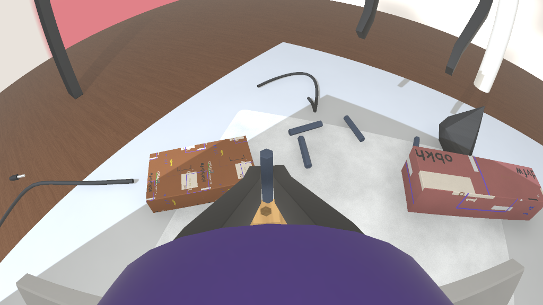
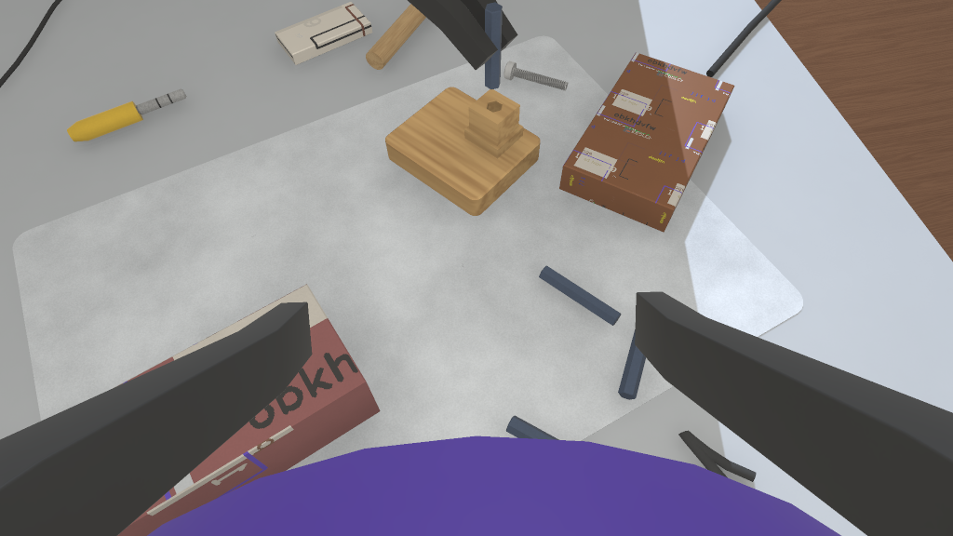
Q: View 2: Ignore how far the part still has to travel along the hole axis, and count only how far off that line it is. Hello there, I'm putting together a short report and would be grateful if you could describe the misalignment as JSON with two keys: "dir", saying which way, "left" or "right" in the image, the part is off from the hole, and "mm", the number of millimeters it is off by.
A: {"dir": "left", "mm": 1.1}

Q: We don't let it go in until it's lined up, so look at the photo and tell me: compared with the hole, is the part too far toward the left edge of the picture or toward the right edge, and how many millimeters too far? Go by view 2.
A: Toward the left edge, 1.1 mm

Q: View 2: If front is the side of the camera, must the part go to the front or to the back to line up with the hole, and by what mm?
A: To the back, 1.2 mm.

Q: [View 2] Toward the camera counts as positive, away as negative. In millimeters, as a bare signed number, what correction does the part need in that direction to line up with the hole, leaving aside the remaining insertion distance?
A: -1.2
